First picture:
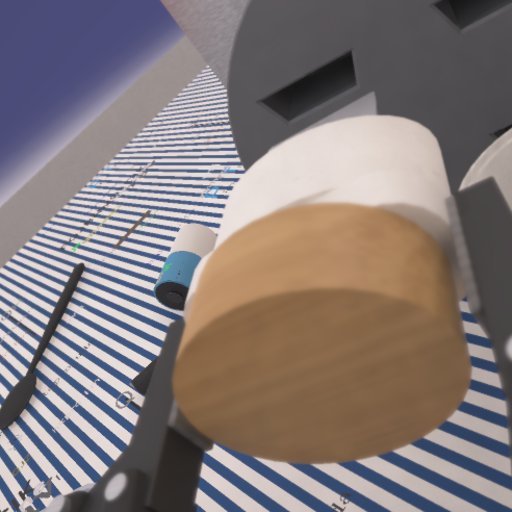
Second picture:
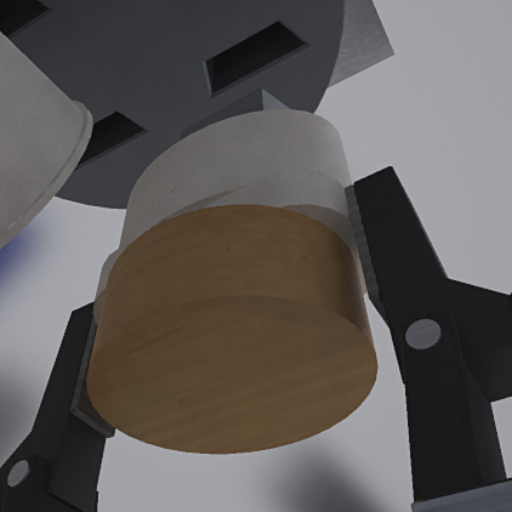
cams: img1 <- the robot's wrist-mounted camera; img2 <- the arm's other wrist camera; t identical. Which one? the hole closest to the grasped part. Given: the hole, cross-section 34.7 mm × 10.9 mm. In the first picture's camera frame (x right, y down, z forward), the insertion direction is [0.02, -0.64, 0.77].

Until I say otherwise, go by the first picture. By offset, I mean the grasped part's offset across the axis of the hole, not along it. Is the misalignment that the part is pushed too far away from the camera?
No

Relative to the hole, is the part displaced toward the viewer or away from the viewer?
Toward the viewer

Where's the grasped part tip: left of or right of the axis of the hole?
Right

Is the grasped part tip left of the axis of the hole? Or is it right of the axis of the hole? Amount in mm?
6 mm right

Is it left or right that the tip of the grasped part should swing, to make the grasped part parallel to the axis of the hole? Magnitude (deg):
0°

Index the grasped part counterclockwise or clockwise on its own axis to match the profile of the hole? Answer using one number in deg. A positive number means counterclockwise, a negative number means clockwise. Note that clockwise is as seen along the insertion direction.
-1

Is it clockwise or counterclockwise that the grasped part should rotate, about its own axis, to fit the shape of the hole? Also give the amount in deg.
1° clockwise
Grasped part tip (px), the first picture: [329, 134]
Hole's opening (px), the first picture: [313, 91]
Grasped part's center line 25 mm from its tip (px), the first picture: [327, 184]
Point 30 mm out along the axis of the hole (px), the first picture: [309, 137]
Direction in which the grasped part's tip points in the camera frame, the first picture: [0.02, -0.64, 0.77]
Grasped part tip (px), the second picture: [230, 122]
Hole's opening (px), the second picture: [249, 57]
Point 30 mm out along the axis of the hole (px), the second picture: [251, 104]
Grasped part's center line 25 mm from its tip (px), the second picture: [230, 175]
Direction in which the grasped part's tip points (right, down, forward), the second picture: [0.00, -0.67, 0.74]
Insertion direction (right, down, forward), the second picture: [0.00, -0.67, 0.74]
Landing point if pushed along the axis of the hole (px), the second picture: [230, 67]
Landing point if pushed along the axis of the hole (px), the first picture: [332, 82]

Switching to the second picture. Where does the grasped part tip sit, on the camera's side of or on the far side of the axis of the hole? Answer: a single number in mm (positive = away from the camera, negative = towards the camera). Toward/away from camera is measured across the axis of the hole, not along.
3

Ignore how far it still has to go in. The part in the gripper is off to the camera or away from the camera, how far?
Away from the camera, 3 mm.
